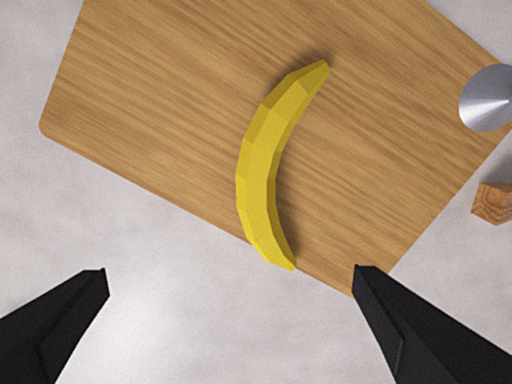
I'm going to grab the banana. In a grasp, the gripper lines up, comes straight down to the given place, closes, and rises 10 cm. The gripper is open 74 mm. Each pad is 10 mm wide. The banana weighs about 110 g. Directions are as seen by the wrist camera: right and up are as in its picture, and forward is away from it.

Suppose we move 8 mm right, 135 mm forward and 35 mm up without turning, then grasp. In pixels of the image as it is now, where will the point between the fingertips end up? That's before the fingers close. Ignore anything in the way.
[256, 180]

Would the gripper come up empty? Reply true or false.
true

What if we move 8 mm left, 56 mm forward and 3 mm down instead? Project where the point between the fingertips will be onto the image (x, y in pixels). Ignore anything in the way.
[225, 252]

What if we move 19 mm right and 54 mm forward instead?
[280, 246]
